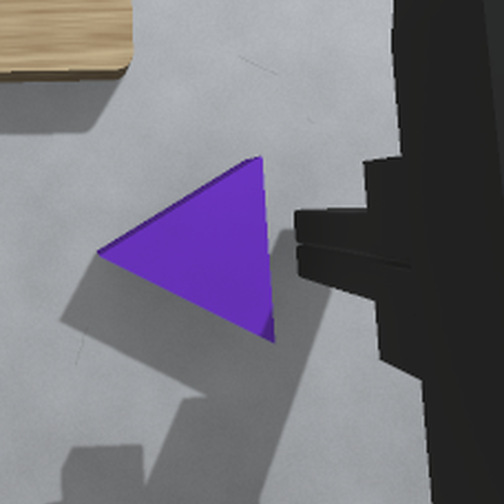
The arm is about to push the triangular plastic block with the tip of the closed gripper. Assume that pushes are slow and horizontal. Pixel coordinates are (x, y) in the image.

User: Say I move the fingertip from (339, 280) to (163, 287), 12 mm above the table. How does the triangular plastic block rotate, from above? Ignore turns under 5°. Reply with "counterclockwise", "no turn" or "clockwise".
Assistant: clockwise
